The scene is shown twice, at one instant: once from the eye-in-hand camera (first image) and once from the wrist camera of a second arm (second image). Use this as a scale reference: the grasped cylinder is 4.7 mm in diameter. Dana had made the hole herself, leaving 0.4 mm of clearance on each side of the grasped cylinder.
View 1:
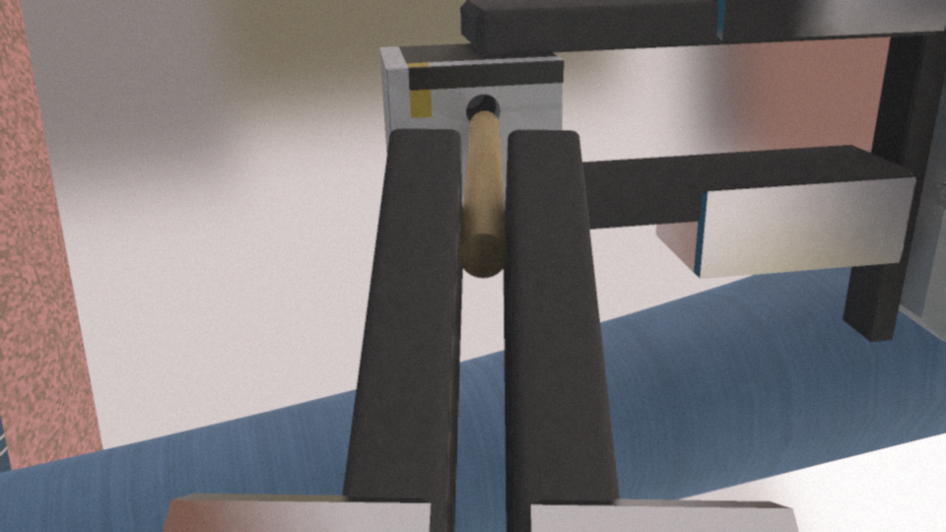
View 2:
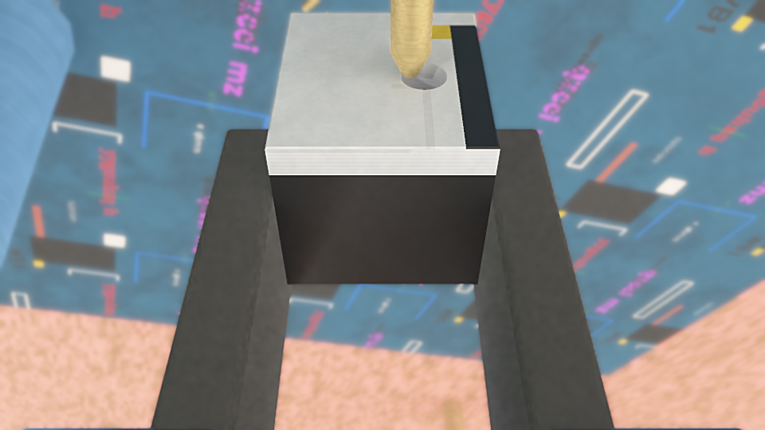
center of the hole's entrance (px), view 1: (483, 111)
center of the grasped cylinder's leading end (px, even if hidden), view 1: (484, 122)
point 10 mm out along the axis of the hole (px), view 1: (493, 125)
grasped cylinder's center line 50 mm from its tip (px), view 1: (483, 231)
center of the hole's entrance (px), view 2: (423, 76)
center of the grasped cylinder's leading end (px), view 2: (409, 74)
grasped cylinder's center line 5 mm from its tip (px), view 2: (411, 33)
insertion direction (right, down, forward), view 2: [0.00, 0.70, 0.72]
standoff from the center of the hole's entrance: 0.3 mm
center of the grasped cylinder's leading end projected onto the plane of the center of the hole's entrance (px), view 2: (409, 76)
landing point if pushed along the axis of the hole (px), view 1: (484, 121)
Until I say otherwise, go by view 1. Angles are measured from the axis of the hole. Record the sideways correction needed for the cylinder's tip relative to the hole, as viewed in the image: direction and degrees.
Left, 9°
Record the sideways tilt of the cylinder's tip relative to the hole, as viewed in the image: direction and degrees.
Right, 9°
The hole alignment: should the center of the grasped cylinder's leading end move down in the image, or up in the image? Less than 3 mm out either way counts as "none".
none
